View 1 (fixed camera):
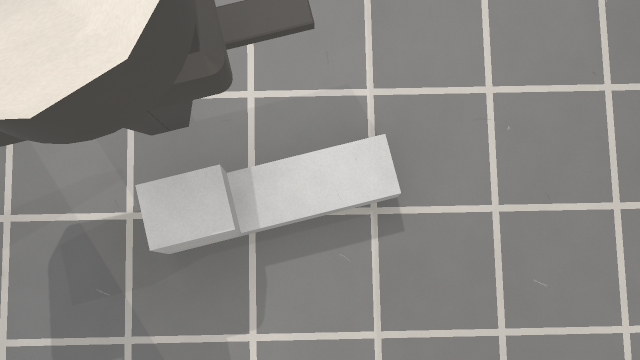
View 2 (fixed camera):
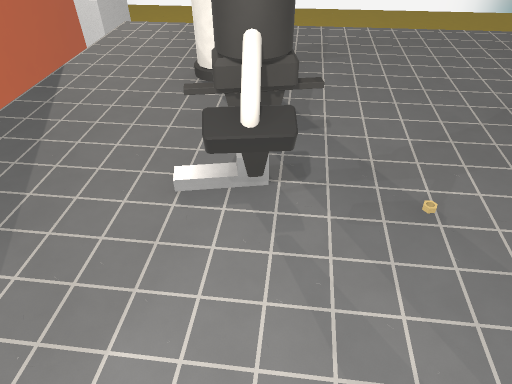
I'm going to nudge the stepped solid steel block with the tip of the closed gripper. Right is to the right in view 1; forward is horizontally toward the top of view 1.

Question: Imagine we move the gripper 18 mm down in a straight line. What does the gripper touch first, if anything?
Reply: Nothing
